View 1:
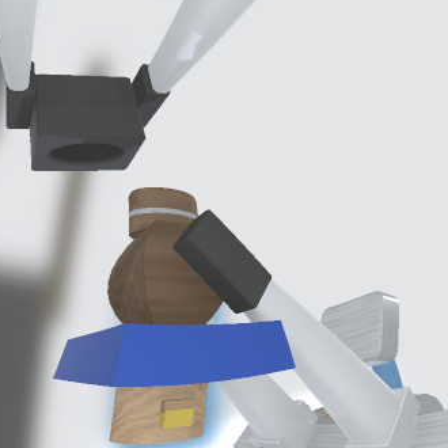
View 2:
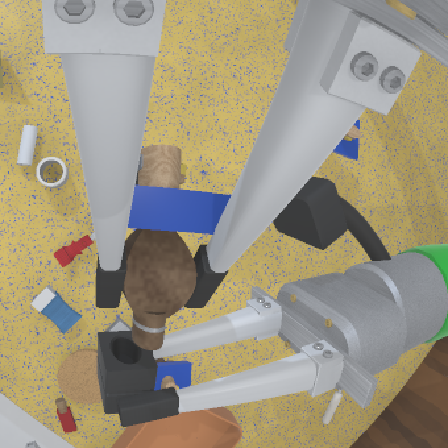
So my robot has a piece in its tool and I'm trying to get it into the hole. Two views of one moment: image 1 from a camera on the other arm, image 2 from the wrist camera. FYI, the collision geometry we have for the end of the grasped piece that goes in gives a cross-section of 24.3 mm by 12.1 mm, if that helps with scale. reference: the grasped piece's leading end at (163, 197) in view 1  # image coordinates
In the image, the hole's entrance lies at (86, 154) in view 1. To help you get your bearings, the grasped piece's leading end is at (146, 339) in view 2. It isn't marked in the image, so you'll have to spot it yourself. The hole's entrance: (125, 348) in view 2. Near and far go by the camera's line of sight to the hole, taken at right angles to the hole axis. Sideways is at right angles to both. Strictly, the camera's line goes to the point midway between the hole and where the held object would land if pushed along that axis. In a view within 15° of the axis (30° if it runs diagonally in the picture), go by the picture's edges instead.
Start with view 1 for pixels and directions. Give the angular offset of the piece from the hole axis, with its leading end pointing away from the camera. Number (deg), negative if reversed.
+7
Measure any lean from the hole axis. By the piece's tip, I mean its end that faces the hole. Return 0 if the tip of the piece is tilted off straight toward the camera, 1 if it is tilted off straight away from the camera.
1
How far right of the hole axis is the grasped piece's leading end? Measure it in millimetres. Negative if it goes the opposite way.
+22
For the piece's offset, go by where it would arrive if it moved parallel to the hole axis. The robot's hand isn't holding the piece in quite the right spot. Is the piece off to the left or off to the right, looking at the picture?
It's off to the right.
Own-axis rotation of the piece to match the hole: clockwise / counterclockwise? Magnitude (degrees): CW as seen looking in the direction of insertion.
4 degrees counterclockwise
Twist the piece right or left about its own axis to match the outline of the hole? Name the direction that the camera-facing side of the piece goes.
Left
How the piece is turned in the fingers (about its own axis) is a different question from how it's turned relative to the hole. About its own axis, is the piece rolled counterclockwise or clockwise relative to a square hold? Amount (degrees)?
0 degrees
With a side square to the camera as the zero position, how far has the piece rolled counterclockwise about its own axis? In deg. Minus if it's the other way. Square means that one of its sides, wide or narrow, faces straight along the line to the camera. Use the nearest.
-30
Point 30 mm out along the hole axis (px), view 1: (97, 241)
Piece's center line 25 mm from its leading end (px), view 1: (167, 273)
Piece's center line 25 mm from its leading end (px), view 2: (152, 277)
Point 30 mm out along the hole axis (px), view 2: (128, 290)
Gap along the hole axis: 18 mm
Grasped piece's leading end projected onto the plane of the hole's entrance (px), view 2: (143, 376)
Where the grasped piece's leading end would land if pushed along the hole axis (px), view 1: (152, 149)
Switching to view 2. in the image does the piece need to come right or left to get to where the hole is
left
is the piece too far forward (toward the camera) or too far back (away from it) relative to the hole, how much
too far forward, 21 mm
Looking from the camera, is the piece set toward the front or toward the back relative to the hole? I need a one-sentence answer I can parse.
It is set toward the front.
